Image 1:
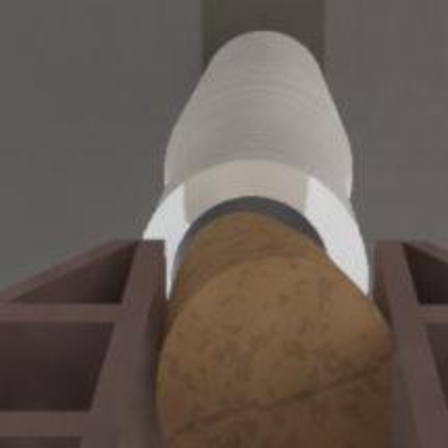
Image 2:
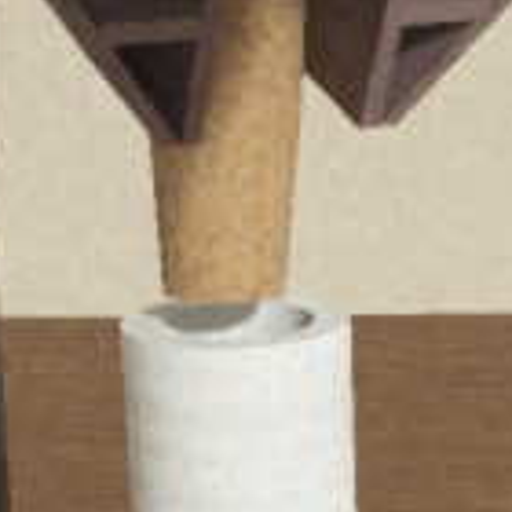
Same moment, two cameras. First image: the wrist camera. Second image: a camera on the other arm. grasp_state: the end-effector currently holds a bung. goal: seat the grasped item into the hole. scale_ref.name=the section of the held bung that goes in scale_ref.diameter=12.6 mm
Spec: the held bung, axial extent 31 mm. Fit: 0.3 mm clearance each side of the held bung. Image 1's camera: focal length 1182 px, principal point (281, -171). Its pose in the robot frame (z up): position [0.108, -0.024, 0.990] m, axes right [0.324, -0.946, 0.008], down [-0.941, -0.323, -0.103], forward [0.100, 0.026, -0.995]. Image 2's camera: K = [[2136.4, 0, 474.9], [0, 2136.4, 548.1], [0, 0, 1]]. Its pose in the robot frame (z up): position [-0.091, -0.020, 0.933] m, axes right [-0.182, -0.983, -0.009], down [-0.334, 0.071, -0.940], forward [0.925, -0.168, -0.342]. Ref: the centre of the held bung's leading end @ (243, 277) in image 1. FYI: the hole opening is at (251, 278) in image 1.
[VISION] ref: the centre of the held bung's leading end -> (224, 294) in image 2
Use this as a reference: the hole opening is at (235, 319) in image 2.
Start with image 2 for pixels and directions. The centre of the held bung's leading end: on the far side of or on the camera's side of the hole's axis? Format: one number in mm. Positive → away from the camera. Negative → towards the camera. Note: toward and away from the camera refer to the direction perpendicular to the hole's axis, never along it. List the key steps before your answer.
Image 2: tip at (224, 294), hole at (235, 319)
Image 1: tip at (243, 277), hole at (251, 278)
Let g be the gap along the axis, d the offset away from image 2's camera, and s the offset to the right in image 2
s ≈ -0.8 mm
In image 2 it looks 2.1 mm out along the axis: 0.97 g + 0.24 d = 2.1
In image 1 it looks -0.1 mm out along the axis: 0.26 g - 0.91 d + 0.32 s = -0.1
Solving: g = 2.1 mm, d = 0.4 mm
Answer: 0.4

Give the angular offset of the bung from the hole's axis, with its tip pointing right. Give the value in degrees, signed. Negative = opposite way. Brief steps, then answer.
Tip at (224, 294)
20 mm back along its center line: (224, 46)
If it were straight, that would be at (211, 47)
The difference has a component of 12.5 px right
At about 12.57 px/mm, that's 12.5 / 12.57 = 1.0 mm
Its rear end leans asin(1.0 / 20) = 3° that way, so its tip points left
Answer: -3

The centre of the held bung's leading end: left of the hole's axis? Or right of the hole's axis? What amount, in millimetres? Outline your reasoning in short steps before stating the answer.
Tip at (224, 294), hole at (235, 319)
Gap along the axis ≈ 2.1 mm
Pushed straight in, it lands at (225, 319)
Its miss has a component of 10.3 px left
Scale that way ≈ 12.12 px/mm
Offset = 10.3 / 12.12 = 0.8 mm
Answer: 0.8 mm left

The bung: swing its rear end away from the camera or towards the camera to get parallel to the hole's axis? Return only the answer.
Towards

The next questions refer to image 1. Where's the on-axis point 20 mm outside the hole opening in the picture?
(246, 364)

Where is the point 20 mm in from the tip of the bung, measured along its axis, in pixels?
(263, 337)

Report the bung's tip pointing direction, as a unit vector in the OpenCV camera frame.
[-0.10, 0.18, 0.98]

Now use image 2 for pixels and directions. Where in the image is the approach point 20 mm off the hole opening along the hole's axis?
(223, 75)

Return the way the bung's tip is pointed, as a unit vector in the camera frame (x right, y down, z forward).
[-0.03, 0.97, 0.23]

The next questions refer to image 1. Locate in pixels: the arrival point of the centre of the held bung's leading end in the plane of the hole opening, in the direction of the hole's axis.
(244, 270)

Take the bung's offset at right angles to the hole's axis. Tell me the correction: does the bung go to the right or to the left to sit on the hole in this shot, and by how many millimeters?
To the right, 0.6 millimeters

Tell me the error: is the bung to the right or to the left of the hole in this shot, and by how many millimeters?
To the left, 0.6 millimeters

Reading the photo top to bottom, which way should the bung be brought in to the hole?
Toward the bottom

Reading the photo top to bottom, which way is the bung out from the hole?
Toward the top
